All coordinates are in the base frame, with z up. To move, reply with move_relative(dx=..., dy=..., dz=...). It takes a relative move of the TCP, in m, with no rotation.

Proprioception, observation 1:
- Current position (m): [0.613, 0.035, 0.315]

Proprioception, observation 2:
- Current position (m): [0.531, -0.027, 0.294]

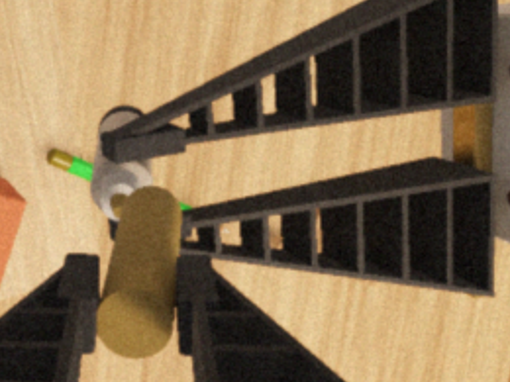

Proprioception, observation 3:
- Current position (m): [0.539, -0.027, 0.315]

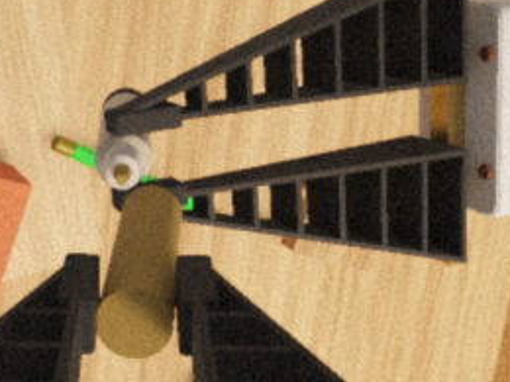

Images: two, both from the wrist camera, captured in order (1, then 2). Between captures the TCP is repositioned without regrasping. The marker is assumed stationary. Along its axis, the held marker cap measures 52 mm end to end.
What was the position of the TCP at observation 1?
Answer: [0.613, 0.035, 0.315]
